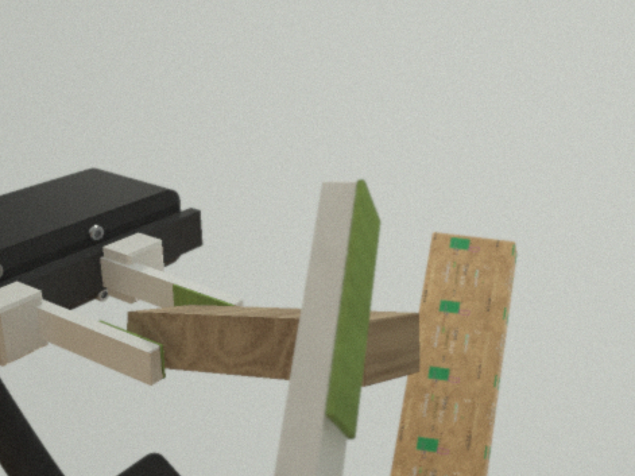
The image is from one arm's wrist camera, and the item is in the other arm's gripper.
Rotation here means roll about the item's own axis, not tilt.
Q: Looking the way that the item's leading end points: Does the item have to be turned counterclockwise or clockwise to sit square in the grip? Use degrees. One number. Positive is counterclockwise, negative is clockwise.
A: -19
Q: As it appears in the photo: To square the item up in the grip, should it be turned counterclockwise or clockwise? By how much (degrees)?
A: counterclockwise, 19°
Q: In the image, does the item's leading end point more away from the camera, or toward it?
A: toward
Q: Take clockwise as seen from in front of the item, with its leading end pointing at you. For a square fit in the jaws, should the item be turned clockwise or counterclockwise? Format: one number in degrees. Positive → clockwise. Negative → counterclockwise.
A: -19
